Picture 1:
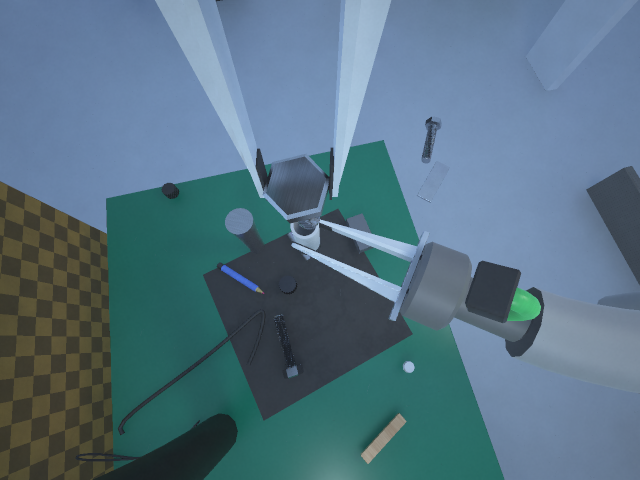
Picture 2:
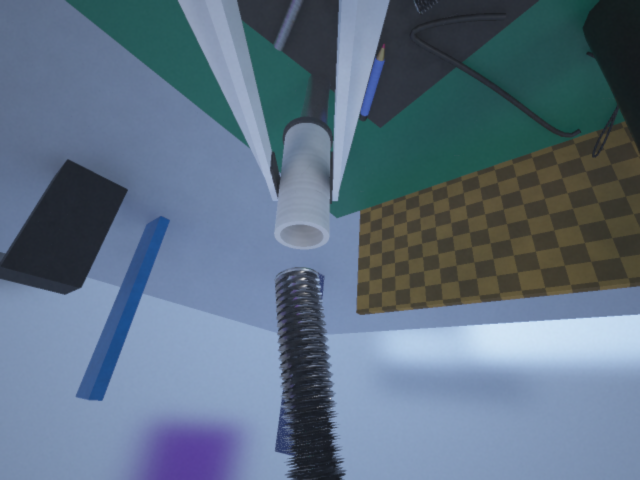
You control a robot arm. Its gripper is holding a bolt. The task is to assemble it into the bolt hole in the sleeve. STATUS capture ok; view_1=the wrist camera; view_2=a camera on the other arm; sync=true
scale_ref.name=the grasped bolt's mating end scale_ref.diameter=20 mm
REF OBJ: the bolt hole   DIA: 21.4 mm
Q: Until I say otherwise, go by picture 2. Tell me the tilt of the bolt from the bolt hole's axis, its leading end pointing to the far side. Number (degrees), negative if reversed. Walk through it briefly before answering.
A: If it were straight, the bolt would be seen about 67° from end-on
It's seen about 63° from end-on
Its tail end leans 67 - 63 = 4° to the near side, so its leading end points to the far side
Final answer: 4

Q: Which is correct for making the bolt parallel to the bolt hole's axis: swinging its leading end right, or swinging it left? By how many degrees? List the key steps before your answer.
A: Leading end at x=296, y=277
50 mm back along its center line: x=309, y=404
If it were straight, that would be at x=288, y=406
The difference has a component of 20.6 px right
At about 2.83 px/mm, that's 20.6 / 2.83 = 7.3 mm
Its tail end leans asin(7.3 / 50) = 8° that way, so its leading end points left
Final answer: 8 degrees right

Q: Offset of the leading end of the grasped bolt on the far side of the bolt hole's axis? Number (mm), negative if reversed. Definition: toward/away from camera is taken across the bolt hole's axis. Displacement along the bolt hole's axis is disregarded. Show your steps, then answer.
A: Picture 2: leading end at x=296, y=277, bolt hole at x=301, y=236
Picture 1: leading end at x=308, y=218, bolt hole at x=304, y=224
Let g be the gap along the axis, d the offset away from picture 2's camera, and s the offset to the right in picture 2
s ≈ -1.1 mm
In picture 2 it looks 17.9 mm out along the axis: 0.86 g + 0.51 d = 17.9
In picture 1 it looks 4.6 mm across the axis (right is positive): -0.74 d - 0.67 s = 4.6
Solving: g = 23.9 mm, d = -5.2 mm
Final answer: -5.2

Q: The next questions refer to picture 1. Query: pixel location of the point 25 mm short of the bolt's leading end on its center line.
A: x=306, y=213

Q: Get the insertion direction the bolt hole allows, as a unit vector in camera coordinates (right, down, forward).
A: [0.00, 0.23, 0.97]

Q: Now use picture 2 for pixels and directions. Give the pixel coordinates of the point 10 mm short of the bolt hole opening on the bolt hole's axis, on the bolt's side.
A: x=300, y=254

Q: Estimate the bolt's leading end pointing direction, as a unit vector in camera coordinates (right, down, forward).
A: [-0.14, -0.84, 0.53]

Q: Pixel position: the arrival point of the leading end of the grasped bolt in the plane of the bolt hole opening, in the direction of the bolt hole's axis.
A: x=299, y=230

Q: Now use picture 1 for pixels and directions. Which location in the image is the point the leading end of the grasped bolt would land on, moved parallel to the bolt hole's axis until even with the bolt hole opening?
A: x=310, y=226

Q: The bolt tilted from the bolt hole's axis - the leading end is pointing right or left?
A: right

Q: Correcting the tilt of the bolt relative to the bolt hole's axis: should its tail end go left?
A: no

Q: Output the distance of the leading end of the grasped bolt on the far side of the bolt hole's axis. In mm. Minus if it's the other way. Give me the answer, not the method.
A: -2.5

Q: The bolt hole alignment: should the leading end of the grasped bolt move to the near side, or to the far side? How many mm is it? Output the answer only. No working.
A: 2.5 mm to the far side
